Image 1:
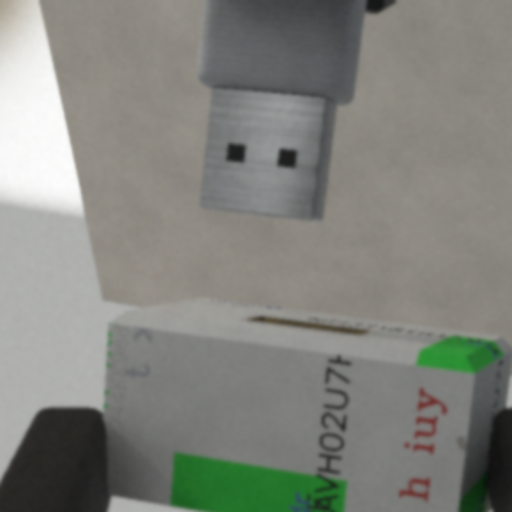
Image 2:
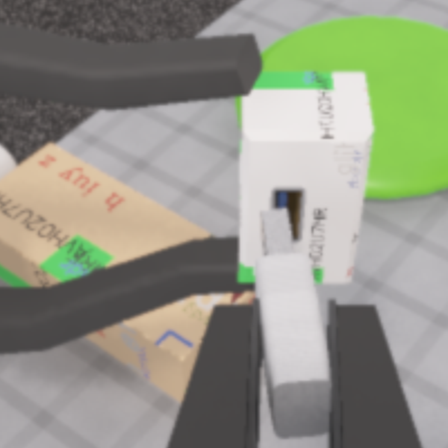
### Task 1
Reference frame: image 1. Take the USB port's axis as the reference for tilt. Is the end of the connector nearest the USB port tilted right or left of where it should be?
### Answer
left
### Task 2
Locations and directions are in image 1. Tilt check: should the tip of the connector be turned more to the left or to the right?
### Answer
right
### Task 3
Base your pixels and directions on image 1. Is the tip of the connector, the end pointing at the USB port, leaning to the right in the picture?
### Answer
No
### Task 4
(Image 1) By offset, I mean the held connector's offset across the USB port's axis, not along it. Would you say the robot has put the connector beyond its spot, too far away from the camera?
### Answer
No
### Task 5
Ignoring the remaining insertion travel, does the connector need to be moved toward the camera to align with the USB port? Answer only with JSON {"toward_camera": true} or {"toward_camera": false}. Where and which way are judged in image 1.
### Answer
{"toward_camera": false}
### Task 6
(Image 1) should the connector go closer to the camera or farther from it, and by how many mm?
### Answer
farther from the camera, 1.0 mm
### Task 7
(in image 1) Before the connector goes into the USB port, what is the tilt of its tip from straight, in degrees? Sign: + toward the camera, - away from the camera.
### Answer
+5°
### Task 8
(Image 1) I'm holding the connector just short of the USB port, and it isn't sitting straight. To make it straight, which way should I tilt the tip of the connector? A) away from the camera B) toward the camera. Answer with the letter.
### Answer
A
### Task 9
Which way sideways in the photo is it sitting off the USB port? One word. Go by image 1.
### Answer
left
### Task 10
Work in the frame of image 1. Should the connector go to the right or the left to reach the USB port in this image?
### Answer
The right
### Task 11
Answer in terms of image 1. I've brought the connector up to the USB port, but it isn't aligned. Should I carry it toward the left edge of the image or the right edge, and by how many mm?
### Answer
The right edge, 5.9 mm
